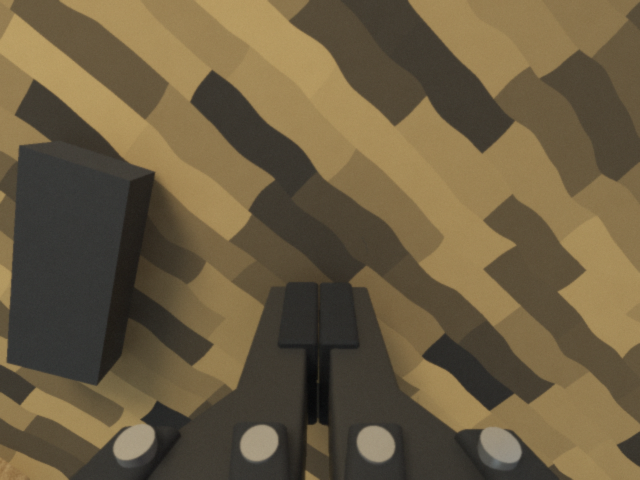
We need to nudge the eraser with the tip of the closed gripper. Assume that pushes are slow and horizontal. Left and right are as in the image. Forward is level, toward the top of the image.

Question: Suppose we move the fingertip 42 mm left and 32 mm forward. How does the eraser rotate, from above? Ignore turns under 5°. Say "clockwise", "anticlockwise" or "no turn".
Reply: anticlockwise

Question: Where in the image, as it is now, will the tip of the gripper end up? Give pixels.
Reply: (108, 181)

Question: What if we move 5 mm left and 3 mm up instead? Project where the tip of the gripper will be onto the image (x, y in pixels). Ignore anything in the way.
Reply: (295, 331)

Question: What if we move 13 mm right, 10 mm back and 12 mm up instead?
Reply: (381, 397)
